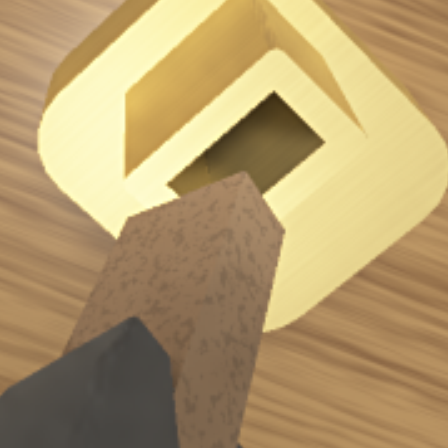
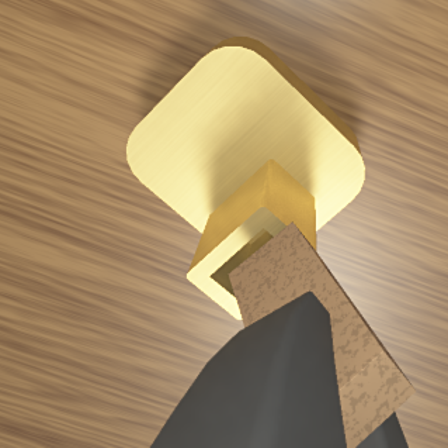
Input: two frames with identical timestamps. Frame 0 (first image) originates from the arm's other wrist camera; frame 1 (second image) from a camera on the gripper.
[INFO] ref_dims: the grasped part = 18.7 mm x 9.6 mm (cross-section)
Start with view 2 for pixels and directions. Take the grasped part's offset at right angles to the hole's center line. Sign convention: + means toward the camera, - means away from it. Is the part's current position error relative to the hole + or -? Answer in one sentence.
The error is +.

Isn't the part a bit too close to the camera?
Yes

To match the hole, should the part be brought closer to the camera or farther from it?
Farther

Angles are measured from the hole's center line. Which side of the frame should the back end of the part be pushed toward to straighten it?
Left

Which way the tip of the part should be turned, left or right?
It should be turned to the right.

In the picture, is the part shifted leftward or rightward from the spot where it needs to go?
It's shifted rightward.

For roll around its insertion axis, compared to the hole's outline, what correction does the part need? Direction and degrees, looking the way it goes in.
Counterclockwise 10°

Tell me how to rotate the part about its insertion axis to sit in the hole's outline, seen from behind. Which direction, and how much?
Counterclockwise, 10 degrees

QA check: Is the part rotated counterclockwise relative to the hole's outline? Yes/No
No

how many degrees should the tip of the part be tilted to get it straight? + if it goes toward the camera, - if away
+10°
